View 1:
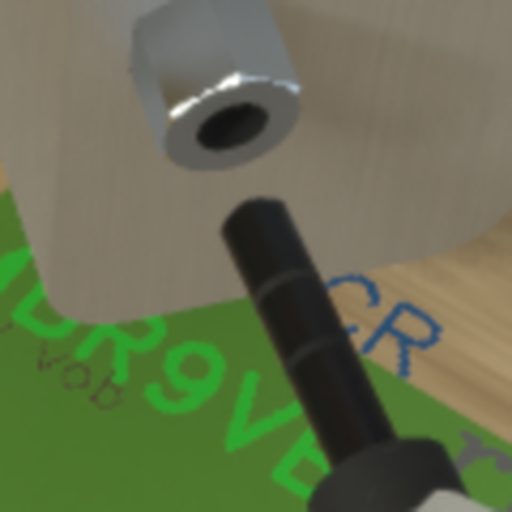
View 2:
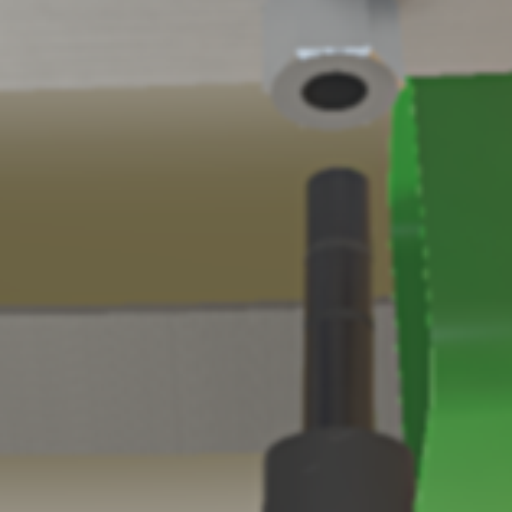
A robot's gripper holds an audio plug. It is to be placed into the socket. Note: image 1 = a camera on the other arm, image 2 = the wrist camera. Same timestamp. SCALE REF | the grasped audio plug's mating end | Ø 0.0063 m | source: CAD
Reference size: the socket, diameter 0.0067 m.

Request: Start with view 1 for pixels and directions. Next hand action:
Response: Tilt the audio plug's back end 4 deg left, pivoting on its tip. Move the audio plug 1.2 mm right. Then guide it straight in.
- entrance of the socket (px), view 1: (232, 126)
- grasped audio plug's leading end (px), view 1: (249, 213)
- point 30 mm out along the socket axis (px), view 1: (336, 400)
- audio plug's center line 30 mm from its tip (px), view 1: (378, 483)
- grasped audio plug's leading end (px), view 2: (338, 179)
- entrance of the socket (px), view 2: (334, 91)
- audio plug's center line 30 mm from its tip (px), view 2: (338, 461)
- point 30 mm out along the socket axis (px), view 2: (348, 364)
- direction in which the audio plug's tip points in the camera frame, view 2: [0.02, -0.68, 0.73]
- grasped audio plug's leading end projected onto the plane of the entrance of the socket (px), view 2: (334, 99)
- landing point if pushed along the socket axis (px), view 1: (218, 129)
